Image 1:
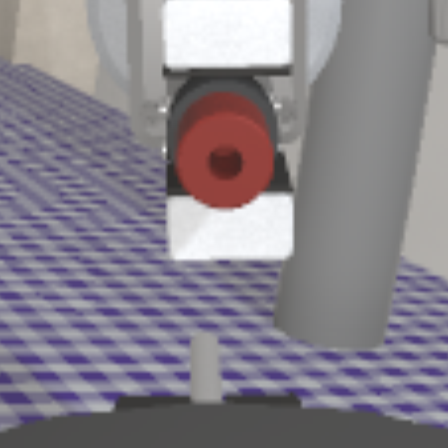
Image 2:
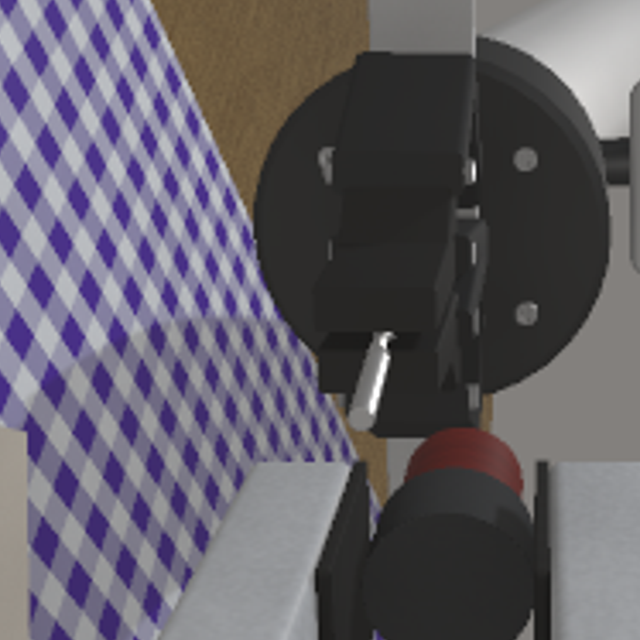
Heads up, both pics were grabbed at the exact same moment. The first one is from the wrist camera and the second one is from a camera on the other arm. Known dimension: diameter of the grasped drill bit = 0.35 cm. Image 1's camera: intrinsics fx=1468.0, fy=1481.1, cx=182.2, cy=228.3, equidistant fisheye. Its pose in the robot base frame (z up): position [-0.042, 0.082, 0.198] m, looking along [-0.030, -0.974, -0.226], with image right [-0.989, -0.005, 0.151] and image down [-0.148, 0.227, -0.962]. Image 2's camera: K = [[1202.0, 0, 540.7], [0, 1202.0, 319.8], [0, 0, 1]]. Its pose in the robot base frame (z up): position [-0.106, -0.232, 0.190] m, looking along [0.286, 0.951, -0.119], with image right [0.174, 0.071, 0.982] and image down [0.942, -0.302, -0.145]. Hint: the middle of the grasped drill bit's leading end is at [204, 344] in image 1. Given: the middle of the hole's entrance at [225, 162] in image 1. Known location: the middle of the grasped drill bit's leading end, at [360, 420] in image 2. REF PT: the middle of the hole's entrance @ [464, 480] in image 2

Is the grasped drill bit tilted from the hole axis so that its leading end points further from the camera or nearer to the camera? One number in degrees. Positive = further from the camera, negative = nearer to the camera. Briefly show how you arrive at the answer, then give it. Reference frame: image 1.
Leading end at [204, 344]
10 mm back along its center line: [205, 380]
If it were straight, that would be at [205, 377]
The difference has a component of 2.9 px further from the camera
At about 8.18 px/mm, that's 2.9 / 8.18 = 0.4 mm
Its rear end leans asin(0.4 / 10) = 2° that way, so its leading end points nearer to the camera
So: -2
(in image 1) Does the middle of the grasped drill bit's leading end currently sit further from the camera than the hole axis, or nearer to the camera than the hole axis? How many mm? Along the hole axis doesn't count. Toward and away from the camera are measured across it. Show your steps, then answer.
Image 1: leading end at [204, 344], hole at [225, 162]
Image 2: leading end at [360, 420], hole at [464, 480]
Let g be the gap along the axis, d the offset away from image 1's camera, and s the offset to the right in image 1
s ≈ -3.9 mm
In image 1 it looks 21.2 mm out along the axis: 0.25 g + 0.97 d + 0.04 s = 21.2
In image 2 it looks 6.0 mm out along the axis: 0.43 g - 0.1 d + 0.9 s = 6.0
Solving: g = 25.7 mm, d = 15.4 mm
So: further, 15.4 mm
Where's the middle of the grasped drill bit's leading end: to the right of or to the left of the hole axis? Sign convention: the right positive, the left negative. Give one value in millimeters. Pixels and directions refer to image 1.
-3.9
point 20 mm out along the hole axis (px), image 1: [229, 205]
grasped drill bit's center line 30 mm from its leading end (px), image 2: [381, 346]
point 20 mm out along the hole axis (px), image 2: [473, 413]
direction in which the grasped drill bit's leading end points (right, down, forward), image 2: [0.04, 0.31, -0.95]
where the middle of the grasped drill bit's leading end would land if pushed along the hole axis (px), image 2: [328, 507]
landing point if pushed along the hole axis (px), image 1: [202, 273]
